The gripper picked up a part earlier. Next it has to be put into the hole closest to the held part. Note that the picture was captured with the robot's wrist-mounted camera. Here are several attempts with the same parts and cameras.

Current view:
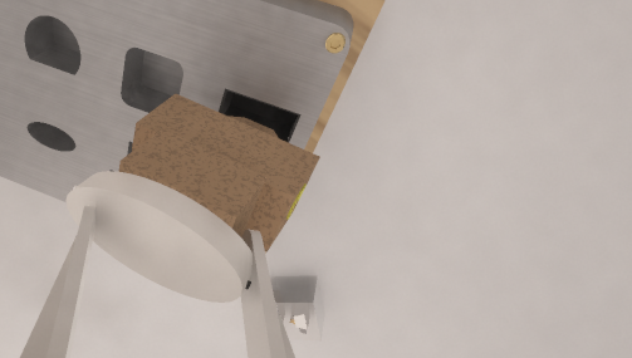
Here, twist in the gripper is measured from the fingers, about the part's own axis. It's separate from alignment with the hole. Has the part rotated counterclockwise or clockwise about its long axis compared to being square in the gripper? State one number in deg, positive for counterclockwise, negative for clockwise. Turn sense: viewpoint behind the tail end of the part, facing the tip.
0
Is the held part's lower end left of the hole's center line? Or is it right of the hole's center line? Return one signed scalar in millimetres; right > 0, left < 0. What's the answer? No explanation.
1.9
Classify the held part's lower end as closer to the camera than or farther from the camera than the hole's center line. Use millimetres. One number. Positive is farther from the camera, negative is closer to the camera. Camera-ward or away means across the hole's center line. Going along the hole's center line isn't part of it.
2.4
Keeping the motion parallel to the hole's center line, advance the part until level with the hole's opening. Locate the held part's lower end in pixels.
(257,127)

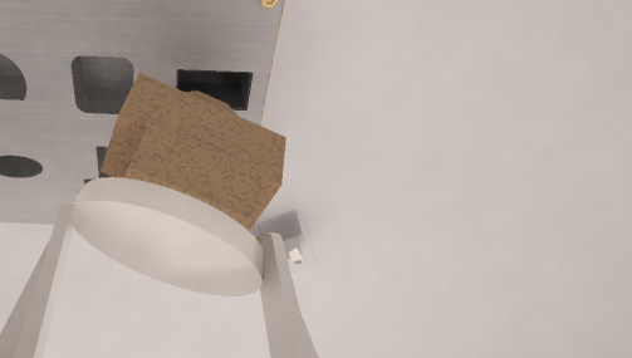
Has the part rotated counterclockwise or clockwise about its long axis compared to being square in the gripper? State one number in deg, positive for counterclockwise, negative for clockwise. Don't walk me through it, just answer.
-9
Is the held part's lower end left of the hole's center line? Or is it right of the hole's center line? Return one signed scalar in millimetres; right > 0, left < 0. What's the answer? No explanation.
-2.0
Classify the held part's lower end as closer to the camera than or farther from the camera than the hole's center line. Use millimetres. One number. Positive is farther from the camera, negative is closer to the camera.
-0.5
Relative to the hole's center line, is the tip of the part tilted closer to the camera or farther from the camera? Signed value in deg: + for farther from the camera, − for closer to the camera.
2
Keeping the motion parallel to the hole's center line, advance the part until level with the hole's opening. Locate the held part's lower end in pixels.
(208,90)

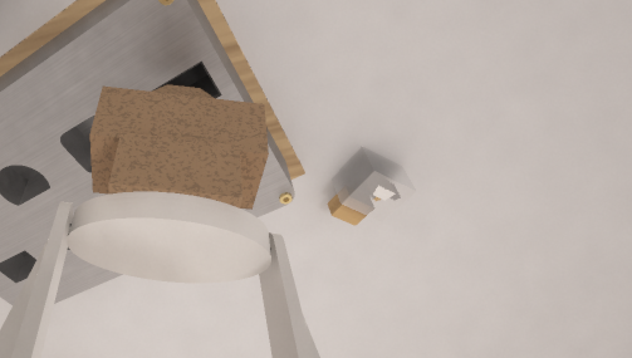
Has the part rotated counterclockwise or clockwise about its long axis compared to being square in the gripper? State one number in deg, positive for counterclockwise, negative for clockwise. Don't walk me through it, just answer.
6
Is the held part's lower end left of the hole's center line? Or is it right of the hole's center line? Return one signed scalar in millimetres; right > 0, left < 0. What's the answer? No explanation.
1.4
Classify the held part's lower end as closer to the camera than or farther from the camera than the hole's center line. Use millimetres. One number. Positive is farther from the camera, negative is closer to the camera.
-6.8
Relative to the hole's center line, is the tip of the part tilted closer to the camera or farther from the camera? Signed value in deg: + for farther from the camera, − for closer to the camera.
-2
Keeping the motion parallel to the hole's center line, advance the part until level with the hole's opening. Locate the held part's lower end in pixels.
(182,82)

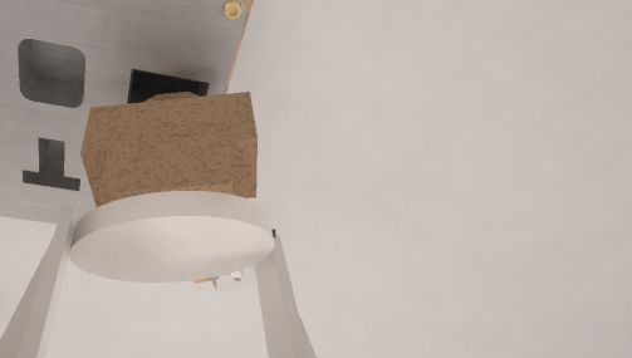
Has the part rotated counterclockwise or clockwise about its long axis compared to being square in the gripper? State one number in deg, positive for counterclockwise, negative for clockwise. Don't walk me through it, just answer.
17
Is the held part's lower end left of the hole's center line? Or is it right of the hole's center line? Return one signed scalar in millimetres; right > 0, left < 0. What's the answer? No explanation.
2.6
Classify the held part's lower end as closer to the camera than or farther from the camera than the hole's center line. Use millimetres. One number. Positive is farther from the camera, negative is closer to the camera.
1.1
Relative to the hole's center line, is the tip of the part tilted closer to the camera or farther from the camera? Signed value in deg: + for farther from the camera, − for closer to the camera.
0
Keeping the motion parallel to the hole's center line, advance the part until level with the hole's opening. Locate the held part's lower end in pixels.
(173,98)

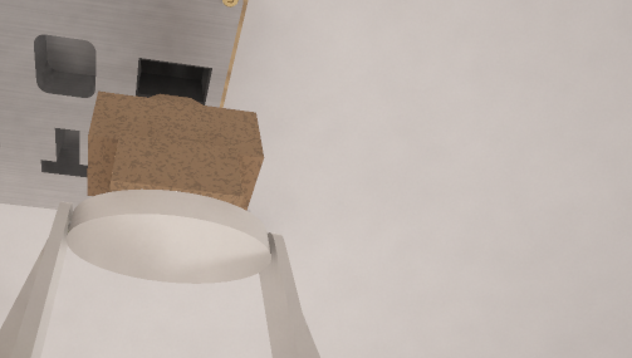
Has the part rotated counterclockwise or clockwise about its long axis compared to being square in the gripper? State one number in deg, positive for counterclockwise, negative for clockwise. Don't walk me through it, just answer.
3
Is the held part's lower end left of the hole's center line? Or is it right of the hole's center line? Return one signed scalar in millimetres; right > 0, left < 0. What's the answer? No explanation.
0.8
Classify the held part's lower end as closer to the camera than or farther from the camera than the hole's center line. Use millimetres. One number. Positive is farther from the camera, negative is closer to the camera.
0.5
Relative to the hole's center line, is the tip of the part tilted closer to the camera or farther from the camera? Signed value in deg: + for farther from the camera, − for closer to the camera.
0
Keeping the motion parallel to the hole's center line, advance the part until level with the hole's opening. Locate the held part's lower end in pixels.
(174,83)

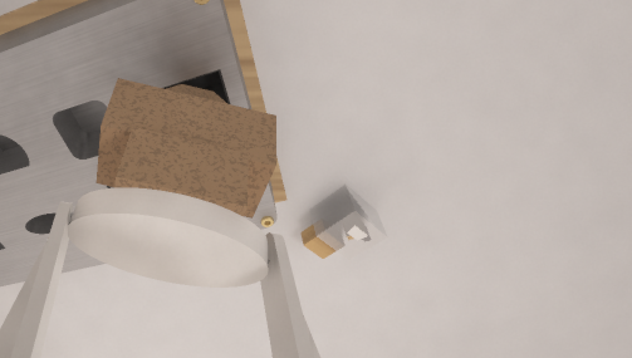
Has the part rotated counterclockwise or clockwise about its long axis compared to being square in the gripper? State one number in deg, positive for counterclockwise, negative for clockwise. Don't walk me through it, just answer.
0
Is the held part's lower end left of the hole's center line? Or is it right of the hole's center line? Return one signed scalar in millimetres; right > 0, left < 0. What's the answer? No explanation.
2.9
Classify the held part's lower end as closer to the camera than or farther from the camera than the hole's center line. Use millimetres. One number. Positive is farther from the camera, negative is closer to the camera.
-3.9
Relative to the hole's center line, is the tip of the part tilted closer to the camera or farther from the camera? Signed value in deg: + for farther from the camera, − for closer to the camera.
-2
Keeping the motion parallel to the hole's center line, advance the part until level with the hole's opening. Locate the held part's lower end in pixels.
(195,91)

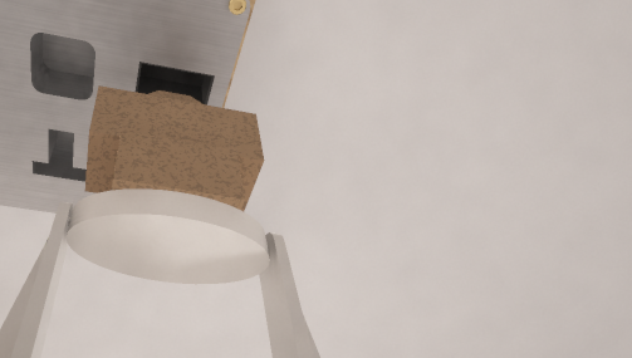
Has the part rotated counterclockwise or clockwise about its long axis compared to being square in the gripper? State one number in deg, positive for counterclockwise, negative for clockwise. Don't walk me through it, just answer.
0
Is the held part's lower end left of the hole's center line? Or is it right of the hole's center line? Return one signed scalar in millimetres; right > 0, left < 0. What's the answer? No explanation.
0.0
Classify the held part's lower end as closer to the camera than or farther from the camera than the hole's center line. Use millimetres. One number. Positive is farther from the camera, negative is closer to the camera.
0.0
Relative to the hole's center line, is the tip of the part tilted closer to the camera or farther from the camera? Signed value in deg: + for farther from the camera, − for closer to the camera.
0
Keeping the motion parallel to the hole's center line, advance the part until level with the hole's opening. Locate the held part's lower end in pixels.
(173,88)

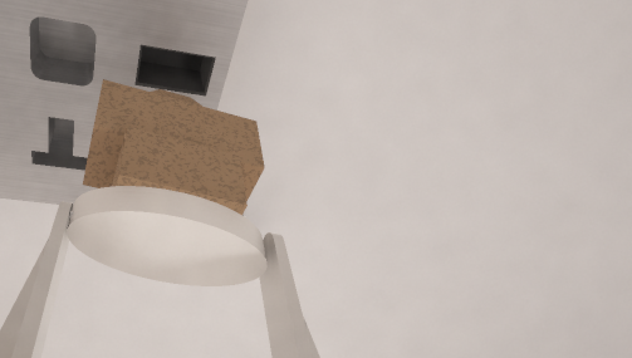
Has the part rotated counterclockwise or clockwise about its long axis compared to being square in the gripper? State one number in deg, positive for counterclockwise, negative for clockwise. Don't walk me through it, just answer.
-5
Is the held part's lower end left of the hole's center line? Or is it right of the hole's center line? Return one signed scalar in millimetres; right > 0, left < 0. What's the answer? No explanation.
-1.8
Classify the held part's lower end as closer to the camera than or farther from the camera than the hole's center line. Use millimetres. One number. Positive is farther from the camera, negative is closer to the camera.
5.2
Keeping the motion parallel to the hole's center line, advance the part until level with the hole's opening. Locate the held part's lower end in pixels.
(171,83)
